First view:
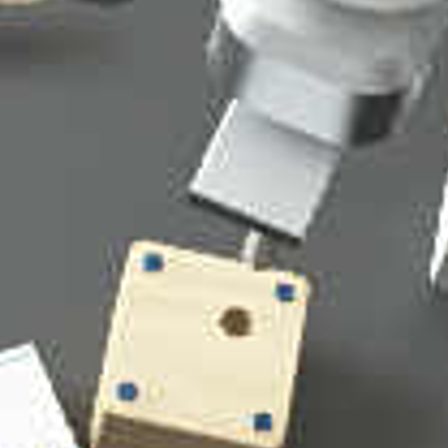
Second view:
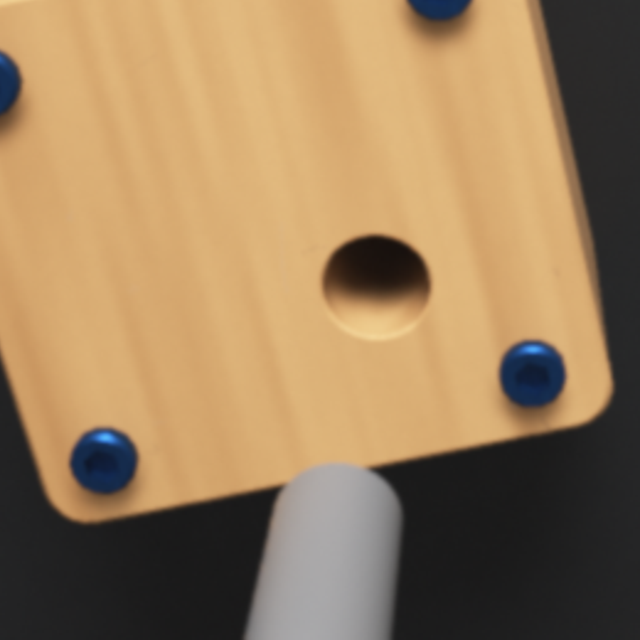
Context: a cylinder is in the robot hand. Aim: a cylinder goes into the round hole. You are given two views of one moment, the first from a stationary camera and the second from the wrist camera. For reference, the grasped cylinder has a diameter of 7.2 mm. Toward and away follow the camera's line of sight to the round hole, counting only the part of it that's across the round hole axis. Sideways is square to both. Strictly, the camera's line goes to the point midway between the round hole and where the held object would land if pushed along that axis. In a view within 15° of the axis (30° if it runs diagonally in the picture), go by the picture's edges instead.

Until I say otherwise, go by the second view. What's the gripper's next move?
It's lined up and straight, so push it straight in.
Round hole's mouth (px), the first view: (238, 322)
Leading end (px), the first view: (260, 257)
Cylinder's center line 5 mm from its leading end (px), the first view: (263, 246)
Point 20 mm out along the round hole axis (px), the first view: (251, 282)
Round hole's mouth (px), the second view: (376, 287)
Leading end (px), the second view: (338, 520)
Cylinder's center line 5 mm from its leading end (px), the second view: (329, 570)
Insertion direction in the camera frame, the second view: [0.00, -0.28, 0.96]
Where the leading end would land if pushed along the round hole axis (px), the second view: (376, 287)
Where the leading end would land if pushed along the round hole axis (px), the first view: (238, 322)
